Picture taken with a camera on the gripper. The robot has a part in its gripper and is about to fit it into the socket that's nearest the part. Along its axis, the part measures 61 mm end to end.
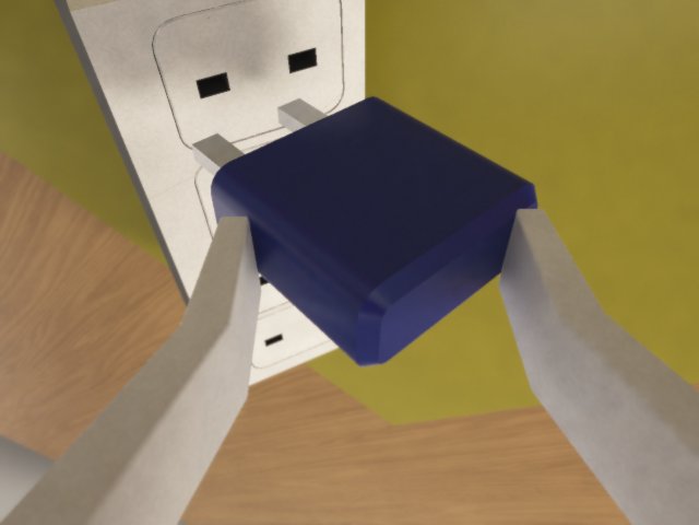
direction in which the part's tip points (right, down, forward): [-0.67, -0.53, 0.52]
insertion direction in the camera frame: [-0.43, -0.70, 0.57]
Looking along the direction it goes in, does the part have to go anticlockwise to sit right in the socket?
Yes
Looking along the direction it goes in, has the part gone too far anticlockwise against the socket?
No
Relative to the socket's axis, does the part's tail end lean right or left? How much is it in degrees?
17 degrees right
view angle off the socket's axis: 35 degrees
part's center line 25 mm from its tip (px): (321, 179)
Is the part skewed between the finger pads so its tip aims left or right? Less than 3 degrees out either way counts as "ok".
left
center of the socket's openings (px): (259, 72)
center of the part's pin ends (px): (248, 126)
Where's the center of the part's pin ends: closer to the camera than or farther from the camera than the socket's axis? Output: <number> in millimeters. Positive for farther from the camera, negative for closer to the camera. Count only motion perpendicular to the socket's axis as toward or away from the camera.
1
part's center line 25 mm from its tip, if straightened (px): (290, 199)
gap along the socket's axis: 13 mm
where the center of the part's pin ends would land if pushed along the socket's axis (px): (229, 94)
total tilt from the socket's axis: 17 degrees
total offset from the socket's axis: 9 mm
